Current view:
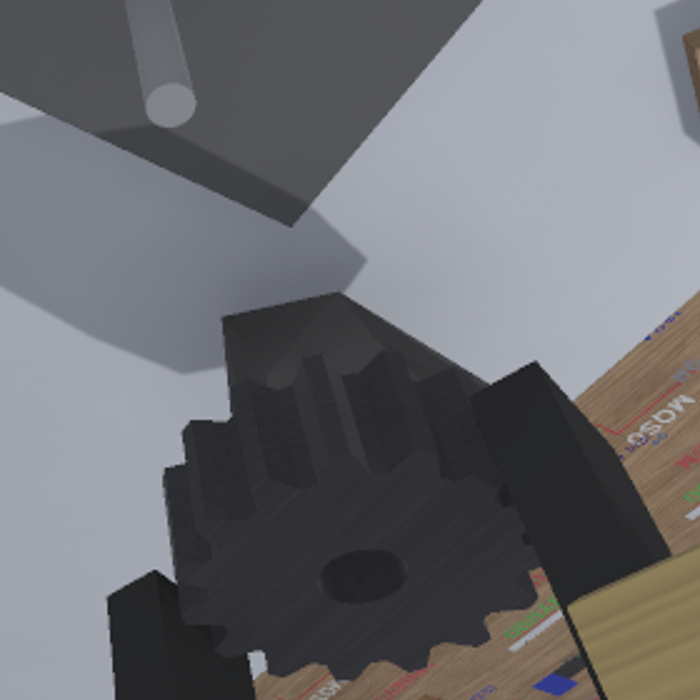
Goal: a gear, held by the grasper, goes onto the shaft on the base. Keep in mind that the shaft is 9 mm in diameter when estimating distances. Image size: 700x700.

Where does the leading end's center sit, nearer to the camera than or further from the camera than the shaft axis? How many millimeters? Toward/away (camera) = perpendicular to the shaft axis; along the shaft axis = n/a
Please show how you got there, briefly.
Leading end at (335, 477), shaft at (170, 105)
Gap along the axis ≈ 88.1 mm
Pushed straight on, it lands at (228, 111)
Its miss has a component of 21.5 px further from the camera
Scale that way ≈ 4.75 px/mm
Offset = 21.5 / 4.75 = 4.5 mm
Answer: Further, 4.5 mm
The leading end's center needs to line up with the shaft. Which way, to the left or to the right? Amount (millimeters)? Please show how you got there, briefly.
Leading end at (335, 477), shaft at (170, 105)
Gap along the axis ≈ 88.1 mm
Pushed straight on, it lands at (228, 111)
Its miss has a component of 53.8 px to the right
Scale that way ≈ 5.66 px/mm
Offset = 53.8 / 5.66 = 9.5 mm
Answer: Left, 9.5 mm
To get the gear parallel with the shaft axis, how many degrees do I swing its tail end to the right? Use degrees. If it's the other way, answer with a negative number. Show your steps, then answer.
Leading end at (335, 477)
10 mm back along its center line: (353, 541)
If it were straight, that would be at (354, 541)
The difference has a component of 1.4 px to the left
At about 8.79 px/mm, that's 1.4 / 8.79 = 0.2 mm
Its tail end leans asin(0.2 / 10) = 1° that way, so its leading end points to the right
Answer: +1
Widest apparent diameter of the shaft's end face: 51 px
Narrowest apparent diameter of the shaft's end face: 43 px
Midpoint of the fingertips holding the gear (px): (342, 517)
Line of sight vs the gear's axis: 50°
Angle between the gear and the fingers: 1°
